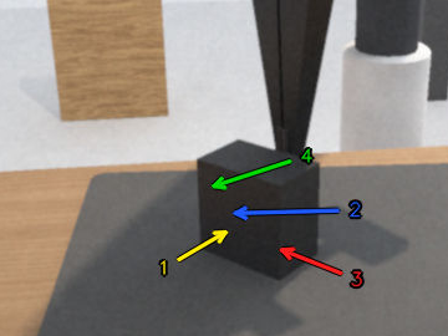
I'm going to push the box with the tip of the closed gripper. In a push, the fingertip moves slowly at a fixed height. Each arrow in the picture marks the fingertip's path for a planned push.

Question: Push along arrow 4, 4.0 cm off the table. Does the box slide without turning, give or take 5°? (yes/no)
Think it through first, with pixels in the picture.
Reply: The push goes from (289, 161) to (213, 186).
In the picture, it goes mostly left.
The center of mass is at (258, 207). Projected to the push's height, it's at (258, 191).
The push's line passes above the center of mass.
Pushing left, above the center of mass, turns it counterclockwise.
Answer: no
